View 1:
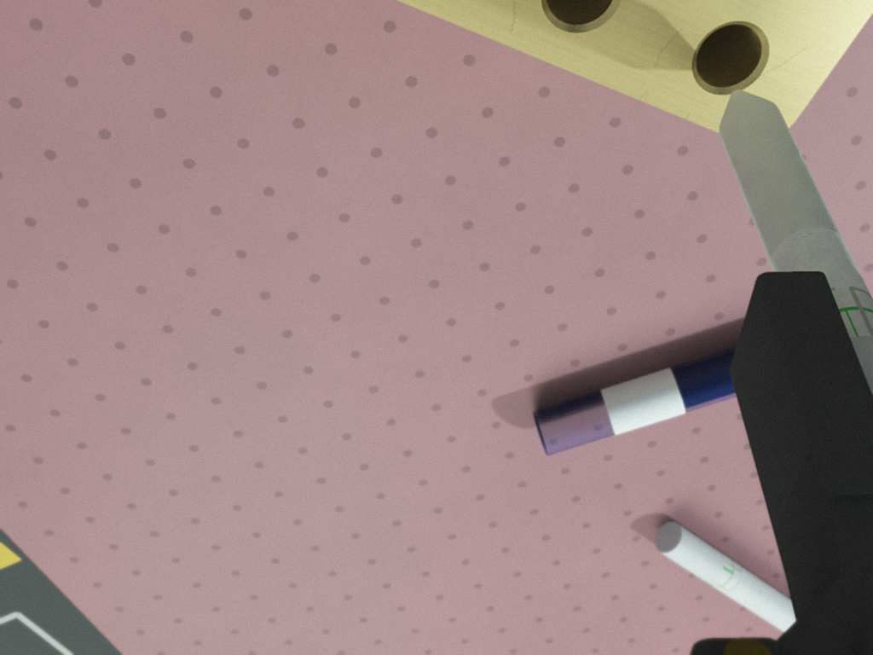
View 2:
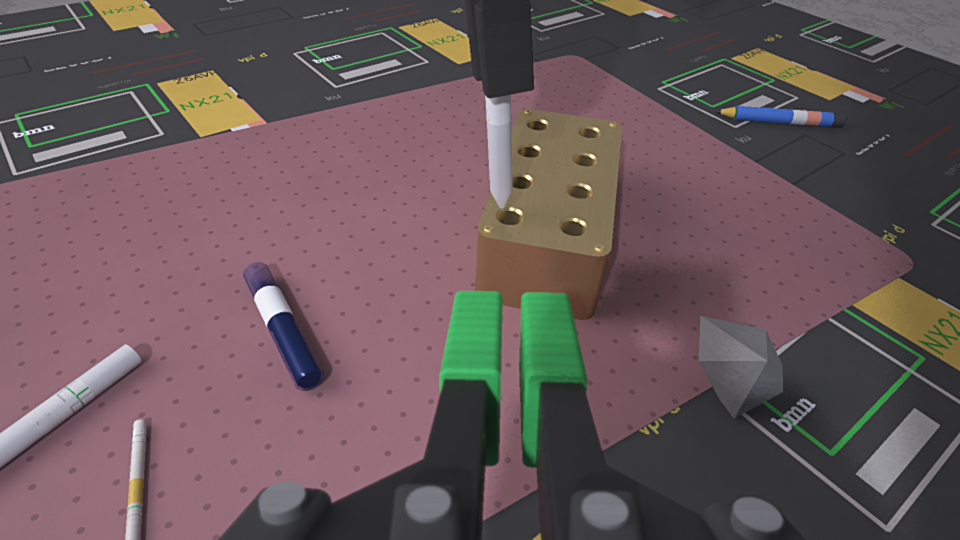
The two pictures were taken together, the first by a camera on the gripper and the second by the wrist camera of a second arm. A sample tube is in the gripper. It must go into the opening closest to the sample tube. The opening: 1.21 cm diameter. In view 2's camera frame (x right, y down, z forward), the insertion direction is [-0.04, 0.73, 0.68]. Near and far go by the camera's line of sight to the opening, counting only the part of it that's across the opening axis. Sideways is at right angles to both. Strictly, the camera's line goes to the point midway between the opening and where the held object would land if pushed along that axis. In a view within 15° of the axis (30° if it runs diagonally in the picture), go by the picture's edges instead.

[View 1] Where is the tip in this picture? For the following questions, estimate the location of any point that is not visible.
(737, 96)
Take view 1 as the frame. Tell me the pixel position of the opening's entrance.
(730, 58)
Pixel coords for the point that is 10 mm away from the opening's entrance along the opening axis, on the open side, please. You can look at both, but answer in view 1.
(749, 82)
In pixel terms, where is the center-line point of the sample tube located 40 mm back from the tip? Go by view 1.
(798, 234)
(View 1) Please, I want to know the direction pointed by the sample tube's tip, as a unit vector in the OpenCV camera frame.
[-0.02, -0.68, 0.73]
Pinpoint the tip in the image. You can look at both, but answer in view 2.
(502, 206)
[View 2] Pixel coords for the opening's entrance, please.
(509, 216)
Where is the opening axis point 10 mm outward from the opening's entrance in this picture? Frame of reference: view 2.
(511, 199)
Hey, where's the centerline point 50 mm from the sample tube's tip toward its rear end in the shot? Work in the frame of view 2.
(498, 109)
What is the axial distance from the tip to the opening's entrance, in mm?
6.2 mm
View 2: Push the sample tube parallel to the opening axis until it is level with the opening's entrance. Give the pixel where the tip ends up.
(501, 217)
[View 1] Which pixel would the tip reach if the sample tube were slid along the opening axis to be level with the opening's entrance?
(726, 81)
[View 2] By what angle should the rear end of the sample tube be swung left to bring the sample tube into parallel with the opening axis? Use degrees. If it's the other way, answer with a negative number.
-5.9
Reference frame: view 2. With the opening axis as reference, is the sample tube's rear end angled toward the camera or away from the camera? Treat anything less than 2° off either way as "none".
Away
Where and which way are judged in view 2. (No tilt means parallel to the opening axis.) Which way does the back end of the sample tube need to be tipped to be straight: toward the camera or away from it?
The back end needs to be tipped toward the camera.
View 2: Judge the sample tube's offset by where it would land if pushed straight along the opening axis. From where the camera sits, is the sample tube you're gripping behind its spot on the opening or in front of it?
In front
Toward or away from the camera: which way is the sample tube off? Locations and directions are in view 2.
Toward the camera
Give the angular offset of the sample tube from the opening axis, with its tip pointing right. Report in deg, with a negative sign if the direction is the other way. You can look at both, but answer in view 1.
+6.5
